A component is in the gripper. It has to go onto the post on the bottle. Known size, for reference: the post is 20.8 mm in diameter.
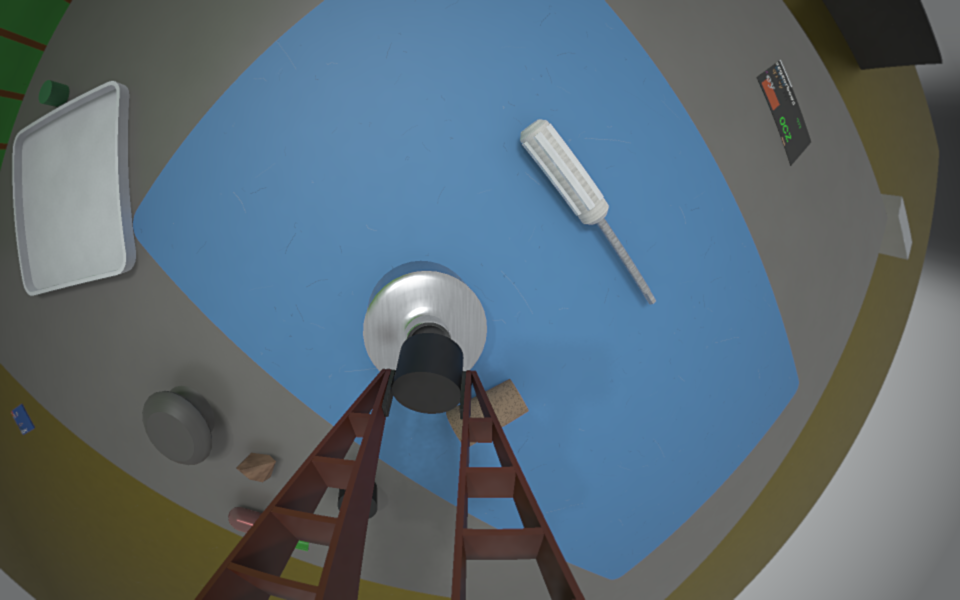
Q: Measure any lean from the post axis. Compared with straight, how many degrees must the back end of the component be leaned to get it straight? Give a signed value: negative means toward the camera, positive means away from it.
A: -22°
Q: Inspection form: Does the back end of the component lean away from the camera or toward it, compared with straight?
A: The back end leans 22° away from the camera.
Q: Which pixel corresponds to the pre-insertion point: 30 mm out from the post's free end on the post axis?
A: [436, 373]
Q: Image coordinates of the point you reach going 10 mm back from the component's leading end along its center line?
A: [429, 374]
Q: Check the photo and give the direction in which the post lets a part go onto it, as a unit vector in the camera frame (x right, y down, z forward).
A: [-0.24, -0.24, 0.94]
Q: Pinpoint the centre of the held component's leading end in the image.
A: [431, 355]
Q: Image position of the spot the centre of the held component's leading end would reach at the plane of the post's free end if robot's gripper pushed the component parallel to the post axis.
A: [428, 344]
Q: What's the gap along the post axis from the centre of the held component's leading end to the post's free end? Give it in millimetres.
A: 12.5 mm
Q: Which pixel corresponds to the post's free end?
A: [428, 344]
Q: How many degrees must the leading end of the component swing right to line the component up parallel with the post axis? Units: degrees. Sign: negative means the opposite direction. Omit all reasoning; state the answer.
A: -17
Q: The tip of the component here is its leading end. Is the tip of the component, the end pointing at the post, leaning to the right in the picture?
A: Yes
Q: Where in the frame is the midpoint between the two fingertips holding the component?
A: [429, 375]
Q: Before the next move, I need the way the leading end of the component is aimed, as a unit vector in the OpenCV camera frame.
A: [0.00, -0.63, 0.78]
